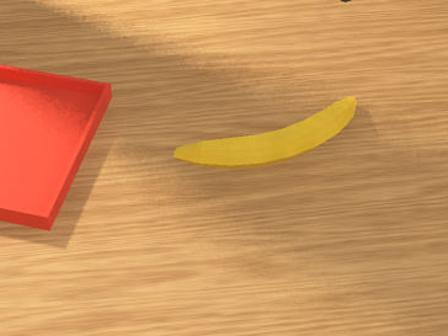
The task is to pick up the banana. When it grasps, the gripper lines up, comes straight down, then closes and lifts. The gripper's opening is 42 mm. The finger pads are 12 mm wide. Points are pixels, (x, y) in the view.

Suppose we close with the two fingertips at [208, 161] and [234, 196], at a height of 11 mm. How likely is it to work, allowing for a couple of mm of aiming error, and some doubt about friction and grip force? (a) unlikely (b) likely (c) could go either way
a
